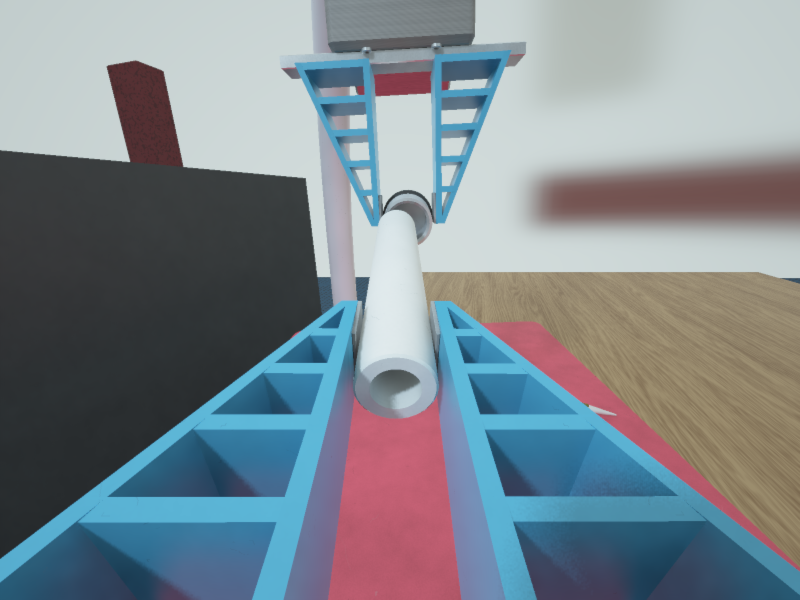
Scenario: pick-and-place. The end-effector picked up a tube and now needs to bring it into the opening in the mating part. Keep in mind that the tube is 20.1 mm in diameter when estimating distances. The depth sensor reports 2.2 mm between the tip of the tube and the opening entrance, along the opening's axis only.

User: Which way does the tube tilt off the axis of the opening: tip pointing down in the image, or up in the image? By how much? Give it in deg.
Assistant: Up, 5.4°

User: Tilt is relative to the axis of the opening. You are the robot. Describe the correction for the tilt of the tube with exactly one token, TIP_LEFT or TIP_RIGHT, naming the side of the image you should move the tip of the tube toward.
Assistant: TIP_RIGHT

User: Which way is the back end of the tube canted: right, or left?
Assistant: It's canted right.

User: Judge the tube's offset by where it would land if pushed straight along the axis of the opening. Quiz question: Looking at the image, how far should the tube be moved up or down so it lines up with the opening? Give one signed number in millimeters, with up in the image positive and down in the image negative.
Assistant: +2.3 mm

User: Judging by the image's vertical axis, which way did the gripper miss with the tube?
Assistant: Down

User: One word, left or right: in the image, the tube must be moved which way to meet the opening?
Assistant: right

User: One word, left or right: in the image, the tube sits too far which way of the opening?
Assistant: left

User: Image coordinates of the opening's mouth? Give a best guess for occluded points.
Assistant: (407, 223)

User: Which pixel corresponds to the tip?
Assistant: (396, 228)

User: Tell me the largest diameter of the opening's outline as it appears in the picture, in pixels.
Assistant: 39 px

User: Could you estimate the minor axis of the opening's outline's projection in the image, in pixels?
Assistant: 39 px

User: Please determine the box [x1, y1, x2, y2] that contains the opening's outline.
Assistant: [388, 203, 427, 242]

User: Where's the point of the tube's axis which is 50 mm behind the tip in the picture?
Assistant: (396, 265)

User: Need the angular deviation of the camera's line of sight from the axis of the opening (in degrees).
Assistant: 11.2°

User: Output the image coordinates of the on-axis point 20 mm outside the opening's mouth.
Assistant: (407, 231)

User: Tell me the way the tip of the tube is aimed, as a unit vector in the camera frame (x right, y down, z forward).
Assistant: [-0.01, -0.48, 0.87]

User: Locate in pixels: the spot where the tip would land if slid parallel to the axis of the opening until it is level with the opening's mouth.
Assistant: (396, 227)

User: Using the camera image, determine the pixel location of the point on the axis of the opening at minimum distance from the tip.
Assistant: (407, 224)
